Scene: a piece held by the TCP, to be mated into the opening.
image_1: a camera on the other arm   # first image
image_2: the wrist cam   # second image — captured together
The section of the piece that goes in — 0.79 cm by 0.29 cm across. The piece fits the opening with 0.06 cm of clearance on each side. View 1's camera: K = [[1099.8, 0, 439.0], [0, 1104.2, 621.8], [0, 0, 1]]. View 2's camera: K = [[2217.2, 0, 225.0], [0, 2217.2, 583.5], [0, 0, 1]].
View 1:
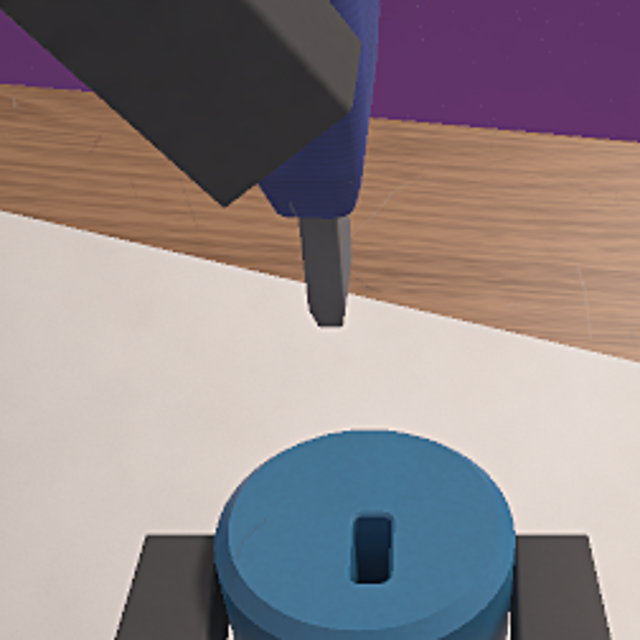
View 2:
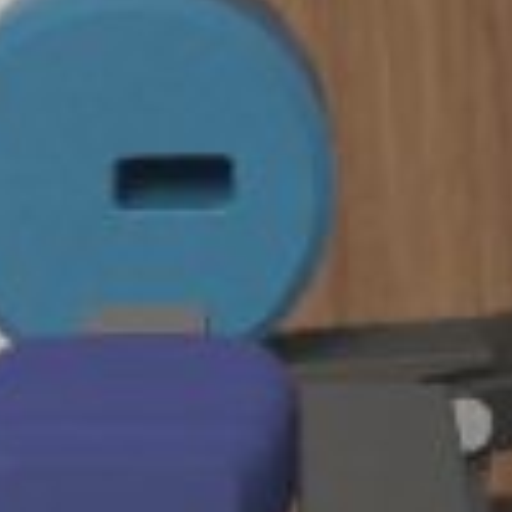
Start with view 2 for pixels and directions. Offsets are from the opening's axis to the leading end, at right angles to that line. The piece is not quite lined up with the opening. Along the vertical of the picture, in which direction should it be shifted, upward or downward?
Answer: Upward

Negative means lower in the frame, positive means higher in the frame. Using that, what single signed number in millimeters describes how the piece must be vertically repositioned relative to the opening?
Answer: +1.6 mm

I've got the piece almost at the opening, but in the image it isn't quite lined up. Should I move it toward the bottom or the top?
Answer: top
